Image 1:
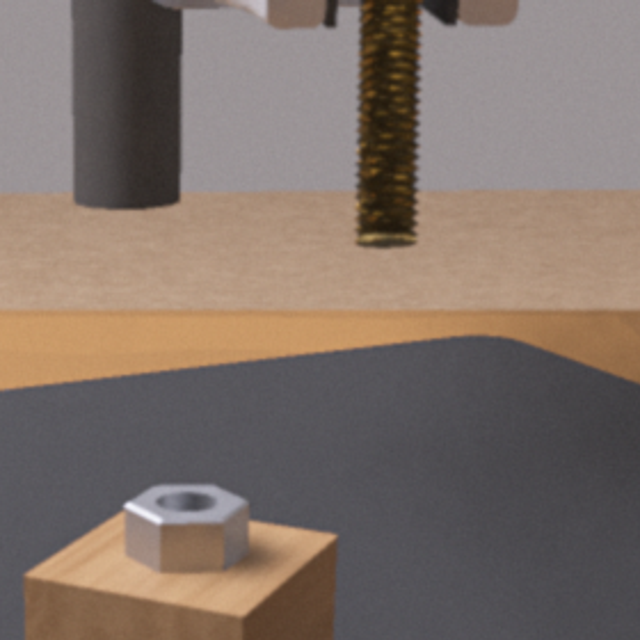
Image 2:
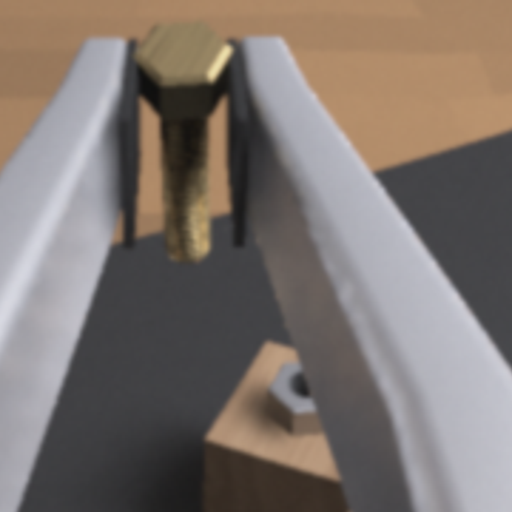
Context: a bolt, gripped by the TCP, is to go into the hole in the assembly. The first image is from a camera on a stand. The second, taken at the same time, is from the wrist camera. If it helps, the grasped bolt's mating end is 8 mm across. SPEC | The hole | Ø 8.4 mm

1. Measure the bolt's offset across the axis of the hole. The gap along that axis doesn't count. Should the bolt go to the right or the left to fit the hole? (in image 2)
It should go to the right.
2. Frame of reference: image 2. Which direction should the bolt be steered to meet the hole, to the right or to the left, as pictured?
It should be steered to the right.
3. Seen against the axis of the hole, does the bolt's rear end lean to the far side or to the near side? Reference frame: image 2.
near side
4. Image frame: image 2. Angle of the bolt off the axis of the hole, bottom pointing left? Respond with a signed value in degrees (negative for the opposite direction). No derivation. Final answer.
+1
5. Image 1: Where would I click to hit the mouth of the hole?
[187, 501]
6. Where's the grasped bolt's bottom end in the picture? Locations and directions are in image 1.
[386, 244]
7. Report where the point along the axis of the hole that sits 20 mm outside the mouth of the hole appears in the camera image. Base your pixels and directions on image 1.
[188, 354]
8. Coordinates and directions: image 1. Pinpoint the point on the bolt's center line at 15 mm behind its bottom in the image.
[388, 122]
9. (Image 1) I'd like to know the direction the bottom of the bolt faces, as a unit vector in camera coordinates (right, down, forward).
[-0.02, 1.00, 0.02]
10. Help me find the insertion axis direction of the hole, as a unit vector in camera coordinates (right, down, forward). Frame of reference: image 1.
[0.02, 0.94, 0.35]
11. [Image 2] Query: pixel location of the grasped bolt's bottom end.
[186, 246]
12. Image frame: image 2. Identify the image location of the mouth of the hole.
[309, 384]
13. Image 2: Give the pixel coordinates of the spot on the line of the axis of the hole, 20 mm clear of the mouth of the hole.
[316, 307]
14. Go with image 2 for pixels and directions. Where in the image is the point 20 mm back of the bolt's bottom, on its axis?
[185, 176]
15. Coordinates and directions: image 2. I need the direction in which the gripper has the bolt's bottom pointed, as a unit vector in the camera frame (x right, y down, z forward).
[0.06, 0.72, 0.69]
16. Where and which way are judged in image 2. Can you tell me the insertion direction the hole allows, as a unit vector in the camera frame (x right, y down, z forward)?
[0.03, 0.91, 0.41]
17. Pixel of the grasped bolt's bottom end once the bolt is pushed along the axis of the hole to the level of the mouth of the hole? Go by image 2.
[186, 383]
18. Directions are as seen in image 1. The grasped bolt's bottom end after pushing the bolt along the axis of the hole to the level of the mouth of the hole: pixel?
[373, 504]
